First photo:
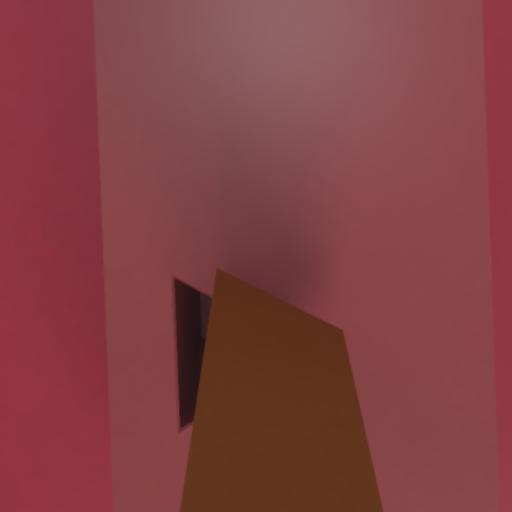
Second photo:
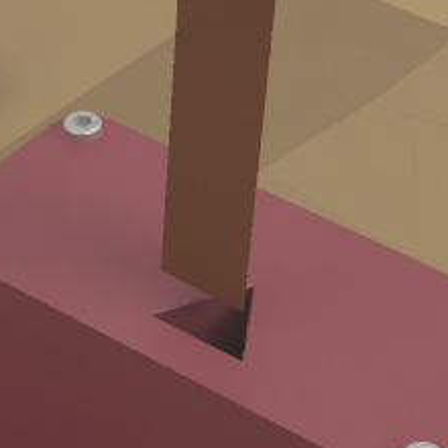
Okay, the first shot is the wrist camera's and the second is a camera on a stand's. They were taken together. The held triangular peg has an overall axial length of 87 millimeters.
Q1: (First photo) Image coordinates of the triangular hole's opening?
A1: [220, 353]
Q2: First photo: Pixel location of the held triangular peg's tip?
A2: [261, 332]
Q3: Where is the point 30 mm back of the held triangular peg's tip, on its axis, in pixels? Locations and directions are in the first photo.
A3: [261, 445]
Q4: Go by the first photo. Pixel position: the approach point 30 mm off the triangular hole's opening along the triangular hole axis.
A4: [203, 451]
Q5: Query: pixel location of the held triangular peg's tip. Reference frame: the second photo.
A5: [218, 278]
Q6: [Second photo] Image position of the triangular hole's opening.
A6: [215, 319]
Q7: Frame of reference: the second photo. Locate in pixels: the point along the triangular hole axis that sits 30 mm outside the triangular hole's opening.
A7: [219, 160]
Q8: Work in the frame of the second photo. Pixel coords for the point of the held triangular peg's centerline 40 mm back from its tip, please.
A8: [237, 61]
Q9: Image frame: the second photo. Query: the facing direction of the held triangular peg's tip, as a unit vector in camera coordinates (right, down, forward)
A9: [-0.03, 0.68, 0.73]
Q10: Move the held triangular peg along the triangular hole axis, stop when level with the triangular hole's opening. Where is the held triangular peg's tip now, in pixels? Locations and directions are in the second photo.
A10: [217, 294]
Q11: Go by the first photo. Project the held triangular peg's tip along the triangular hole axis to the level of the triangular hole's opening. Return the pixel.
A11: [262, 325]
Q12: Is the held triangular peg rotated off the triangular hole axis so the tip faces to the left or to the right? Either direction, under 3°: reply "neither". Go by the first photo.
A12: neither
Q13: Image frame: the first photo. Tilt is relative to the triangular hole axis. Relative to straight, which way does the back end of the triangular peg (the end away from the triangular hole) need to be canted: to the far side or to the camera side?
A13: Camera side
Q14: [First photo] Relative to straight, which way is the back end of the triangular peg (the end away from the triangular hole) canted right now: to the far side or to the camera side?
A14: Far side
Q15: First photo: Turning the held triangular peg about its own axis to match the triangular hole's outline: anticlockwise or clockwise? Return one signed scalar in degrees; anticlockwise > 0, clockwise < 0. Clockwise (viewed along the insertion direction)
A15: -1.6
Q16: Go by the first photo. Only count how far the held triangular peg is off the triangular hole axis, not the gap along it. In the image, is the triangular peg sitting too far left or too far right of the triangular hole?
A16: Right
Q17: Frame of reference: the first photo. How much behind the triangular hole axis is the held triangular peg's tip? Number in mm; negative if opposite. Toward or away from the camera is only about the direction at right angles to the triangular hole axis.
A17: -3.8
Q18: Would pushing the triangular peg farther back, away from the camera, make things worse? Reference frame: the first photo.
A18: No
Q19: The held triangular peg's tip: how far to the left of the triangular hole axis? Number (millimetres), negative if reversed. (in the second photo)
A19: -0.2
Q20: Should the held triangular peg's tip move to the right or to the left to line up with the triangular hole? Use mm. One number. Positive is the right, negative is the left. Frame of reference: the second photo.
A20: -0.2
